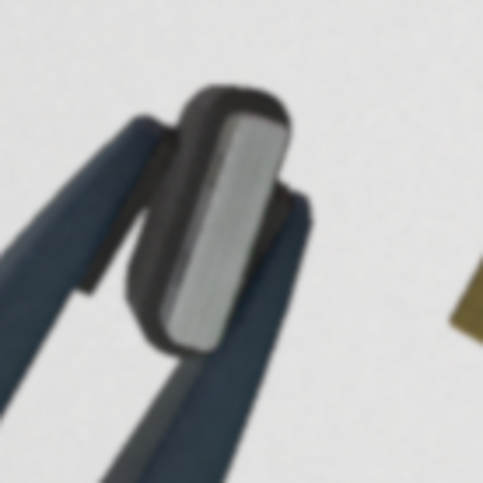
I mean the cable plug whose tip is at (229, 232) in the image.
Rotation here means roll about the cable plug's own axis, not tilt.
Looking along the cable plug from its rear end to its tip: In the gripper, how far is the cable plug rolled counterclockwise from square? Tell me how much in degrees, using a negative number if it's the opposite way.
-9
